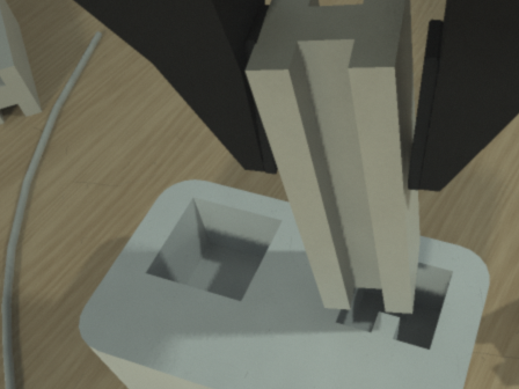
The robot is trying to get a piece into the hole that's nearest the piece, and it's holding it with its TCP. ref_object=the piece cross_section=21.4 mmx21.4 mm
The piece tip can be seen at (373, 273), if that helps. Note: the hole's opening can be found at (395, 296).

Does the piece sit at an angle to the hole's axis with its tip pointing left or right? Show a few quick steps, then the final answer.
Tip at (373, 273)
50 mm back along its center line: (346, 113)
If it were straight, that would be at (380, 112)
The difference has a component of 34.2 px left
At about 5.75 px/mm, that's 34.2 / 5.75 = 5.9 mm
Its top leans asin(5.9 / 50) = 7° that way, so its tip points right
Answer: right

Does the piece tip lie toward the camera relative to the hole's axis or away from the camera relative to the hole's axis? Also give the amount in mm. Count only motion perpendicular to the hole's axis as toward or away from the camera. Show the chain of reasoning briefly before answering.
Tip at (373, 273), hole at (395, 296)
Gap along the axis ≈ 6.8 mm
Pushed straight in, it lands at (372, 288)
Its miss has a component of 6.1 px away from the camera
Scale that way ≈ 3.26 px/mm
Offset = 6.1 / 3.26 = 1.9 mm
Answer: away, 1.9 mm

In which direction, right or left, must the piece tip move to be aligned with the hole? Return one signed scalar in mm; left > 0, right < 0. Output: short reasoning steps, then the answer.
Tip at (373, 273), hole at (395, 296)
Gap along the axis ≈ 6.8 mm
Pushed straight in, it lands at (372, 288)
Its miss has a component of 23.4 px left
Scale that way ≈ 3.85 px/mm
Offset = 23.4 / 3.85 = 6.1 mm
Answer: -6.1

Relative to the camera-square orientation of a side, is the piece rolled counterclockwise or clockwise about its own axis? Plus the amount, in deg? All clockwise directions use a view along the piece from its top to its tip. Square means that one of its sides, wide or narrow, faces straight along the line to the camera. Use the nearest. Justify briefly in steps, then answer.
Across its tip, its midline runs from (331, 271) to (416, 276)
Square to the camera, that would run from (331, 281) to (415, 266)
So it's rolled about 15° clockwise
Answer: clockwise, 15 deg

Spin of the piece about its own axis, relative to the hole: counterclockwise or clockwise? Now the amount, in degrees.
counterclockwise, 10 deg

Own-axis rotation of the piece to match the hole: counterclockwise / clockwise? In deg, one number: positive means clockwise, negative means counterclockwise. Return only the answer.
10

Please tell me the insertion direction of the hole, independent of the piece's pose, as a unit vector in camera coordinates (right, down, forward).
[0.02, 0.51, 0.86]

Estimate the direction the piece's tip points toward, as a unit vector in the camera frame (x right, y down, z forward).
[0.14, 0.51, 0.85]
